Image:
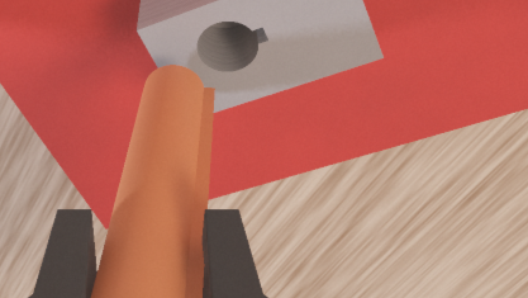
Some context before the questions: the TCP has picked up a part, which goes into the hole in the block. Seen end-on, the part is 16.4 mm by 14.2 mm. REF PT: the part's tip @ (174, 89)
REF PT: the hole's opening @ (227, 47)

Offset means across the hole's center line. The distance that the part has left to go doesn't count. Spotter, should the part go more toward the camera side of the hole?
Yes

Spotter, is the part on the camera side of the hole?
No

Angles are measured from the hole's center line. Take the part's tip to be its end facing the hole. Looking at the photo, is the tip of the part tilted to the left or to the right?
To the right.

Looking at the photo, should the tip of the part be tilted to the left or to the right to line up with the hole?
To the left.

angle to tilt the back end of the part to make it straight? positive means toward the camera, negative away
-8°

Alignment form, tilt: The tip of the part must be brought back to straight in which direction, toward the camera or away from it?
The tip must be brought back 8° toward the camera.

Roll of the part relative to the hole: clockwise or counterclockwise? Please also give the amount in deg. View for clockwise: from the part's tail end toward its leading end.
26° clockwise

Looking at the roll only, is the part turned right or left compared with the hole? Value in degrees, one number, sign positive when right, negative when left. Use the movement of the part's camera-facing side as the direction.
+26

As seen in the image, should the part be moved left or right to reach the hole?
Right
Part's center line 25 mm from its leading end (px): (163, 152)
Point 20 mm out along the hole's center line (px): (231, 101)
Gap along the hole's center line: 7.4 mm
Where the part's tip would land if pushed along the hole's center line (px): (175, 70)
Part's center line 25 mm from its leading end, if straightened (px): (171, 167)
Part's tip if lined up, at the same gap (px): (228, 65)
